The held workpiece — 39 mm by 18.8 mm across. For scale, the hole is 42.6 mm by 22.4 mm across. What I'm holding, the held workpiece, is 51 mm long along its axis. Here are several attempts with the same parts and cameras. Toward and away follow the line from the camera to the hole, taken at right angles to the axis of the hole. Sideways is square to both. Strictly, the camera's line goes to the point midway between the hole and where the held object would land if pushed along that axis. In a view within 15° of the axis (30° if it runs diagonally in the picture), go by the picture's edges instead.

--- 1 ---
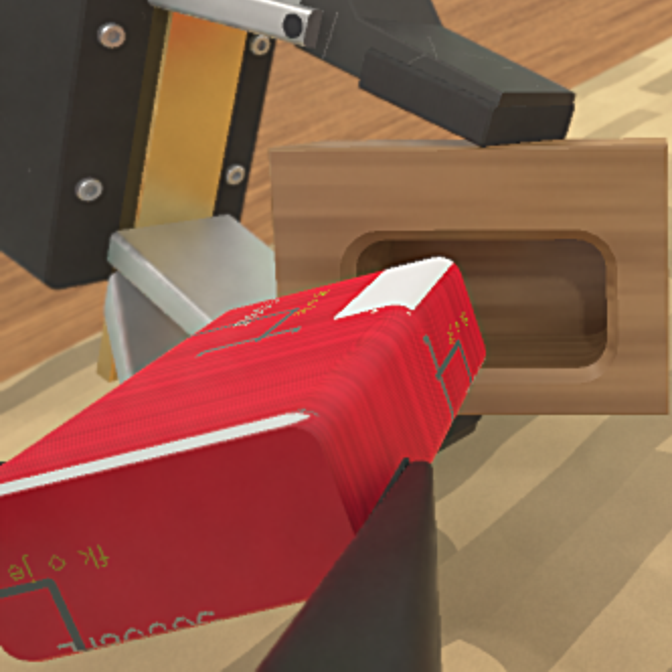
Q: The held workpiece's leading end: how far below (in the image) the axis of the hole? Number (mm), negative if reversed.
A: 1.9
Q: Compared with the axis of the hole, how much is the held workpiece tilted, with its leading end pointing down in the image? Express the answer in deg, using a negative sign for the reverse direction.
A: -6
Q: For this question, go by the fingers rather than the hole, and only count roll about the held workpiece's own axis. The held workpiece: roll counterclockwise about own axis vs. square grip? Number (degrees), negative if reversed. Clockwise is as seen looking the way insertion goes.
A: 14
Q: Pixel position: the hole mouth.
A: (479, 307)

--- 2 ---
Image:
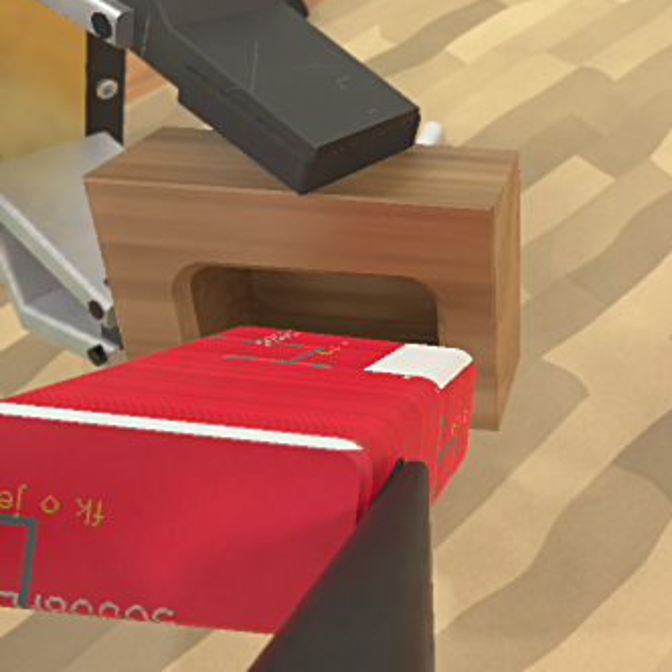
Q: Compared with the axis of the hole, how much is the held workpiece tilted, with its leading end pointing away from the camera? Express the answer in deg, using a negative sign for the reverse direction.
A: 23
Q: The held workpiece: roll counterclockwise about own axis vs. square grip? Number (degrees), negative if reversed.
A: -7
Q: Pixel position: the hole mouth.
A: (312, 334)

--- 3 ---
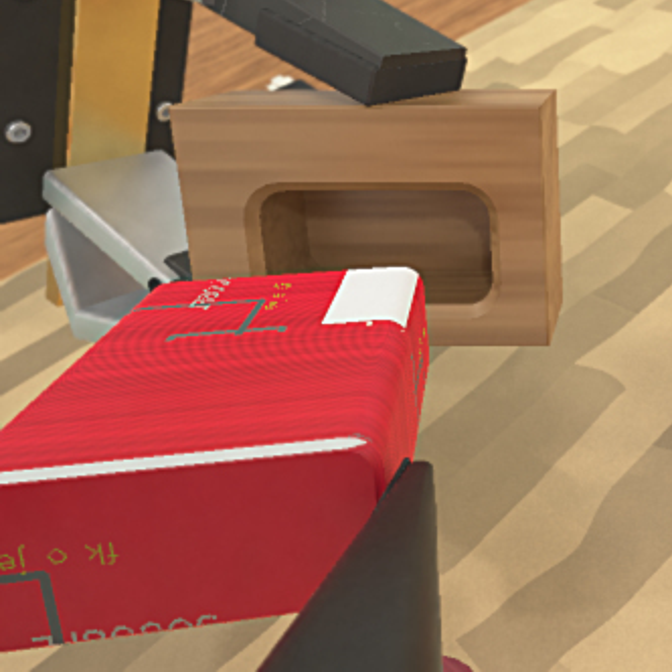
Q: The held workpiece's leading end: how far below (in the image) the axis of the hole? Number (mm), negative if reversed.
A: 3.8
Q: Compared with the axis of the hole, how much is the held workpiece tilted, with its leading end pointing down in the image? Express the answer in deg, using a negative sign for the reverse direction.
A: -1
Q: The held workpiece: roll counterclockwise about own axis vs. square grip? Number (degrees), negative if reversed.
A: 0
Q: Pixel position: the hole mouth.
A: (373, 252)

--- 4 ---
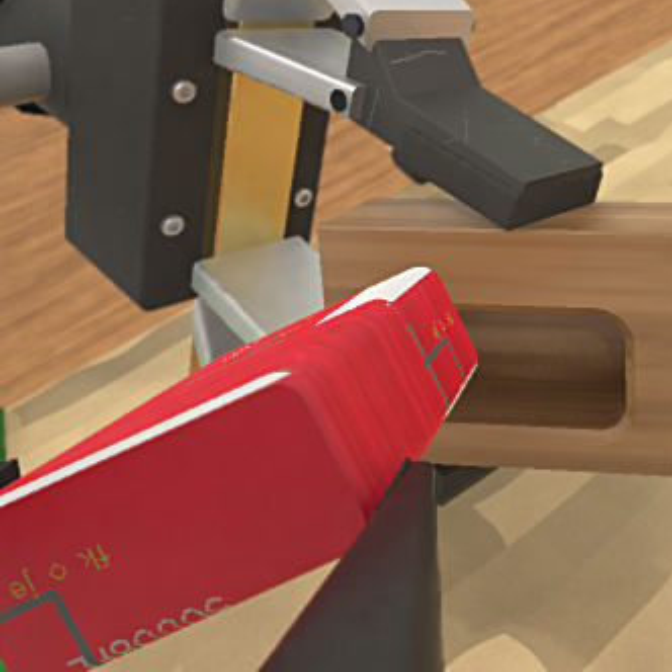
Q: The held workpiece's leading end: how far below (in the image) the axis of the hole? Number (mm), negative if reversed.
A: -10.7
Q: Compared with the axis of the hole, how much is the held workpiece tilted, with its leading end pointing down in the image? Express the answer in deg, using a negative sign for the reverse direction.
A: 6
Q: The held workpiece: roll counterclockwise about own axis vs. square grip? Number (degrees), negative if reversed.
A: 24
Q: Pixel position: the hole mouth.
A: (508, 374)

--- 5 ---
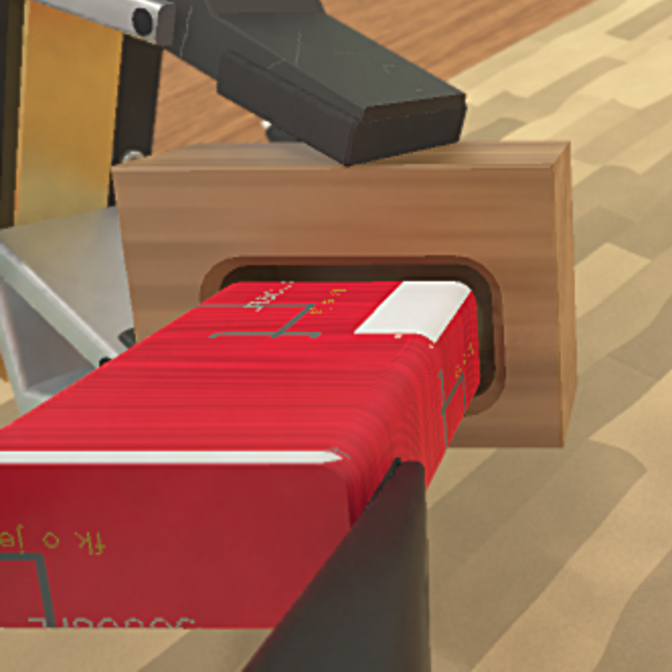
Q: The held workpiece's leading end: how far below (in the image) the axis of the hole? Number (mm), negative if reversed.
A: 0.0
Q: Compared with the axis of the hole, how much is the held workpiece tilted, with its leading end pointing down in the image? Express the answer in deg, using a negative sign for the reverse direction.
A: 0
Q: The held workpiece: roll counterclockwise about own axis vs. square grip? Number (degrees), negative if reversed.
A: 0
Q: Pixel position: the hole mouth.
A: (353, 338)

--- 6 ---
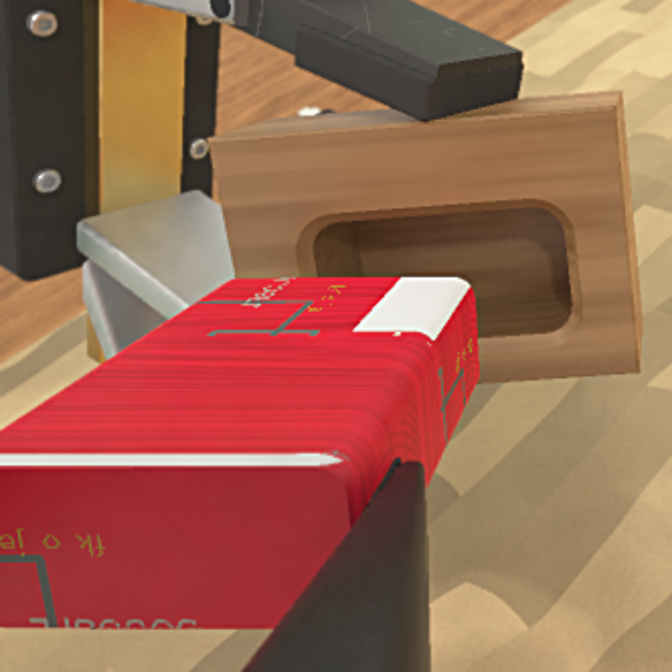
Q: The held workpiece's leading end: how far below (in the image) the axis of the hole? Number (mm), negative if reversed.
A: 4.2
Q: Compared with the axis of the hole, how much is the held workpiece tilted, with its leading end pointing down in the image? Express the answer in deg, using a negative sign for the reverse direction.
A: 0
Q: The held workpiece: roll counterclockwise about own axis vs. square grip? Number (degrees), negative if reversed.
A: 0
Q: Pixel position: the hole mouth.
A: (440, 282)

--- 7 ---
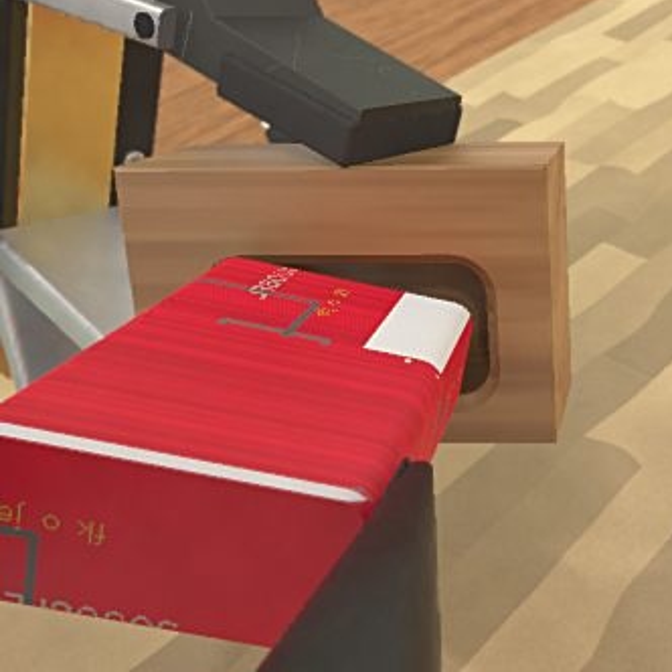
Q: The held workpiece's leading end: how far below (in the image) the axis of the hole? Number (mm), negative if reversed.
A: -1.1
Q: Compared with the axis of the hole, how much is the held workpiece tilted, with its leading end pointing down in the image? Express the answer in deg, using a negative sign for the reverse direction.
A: -1
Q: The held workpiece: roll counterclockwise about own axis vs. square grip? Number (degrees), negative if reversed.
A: -14
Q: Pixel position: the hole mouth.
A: (351, 335)

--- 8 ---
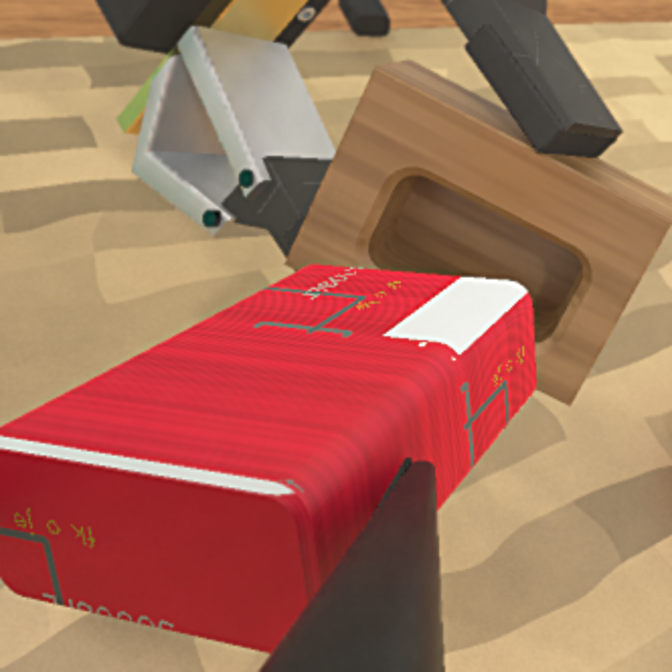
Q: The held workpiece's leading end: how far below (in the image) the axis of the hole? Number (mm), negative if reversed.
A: -3.1
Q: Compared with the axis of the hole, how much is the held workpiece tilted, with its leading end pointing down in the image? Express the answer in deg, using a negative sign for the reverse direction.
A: -3
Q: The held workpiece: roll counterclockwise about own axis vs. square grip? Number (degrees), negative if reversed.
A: 0
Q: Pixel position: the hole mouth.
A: (473, 263)
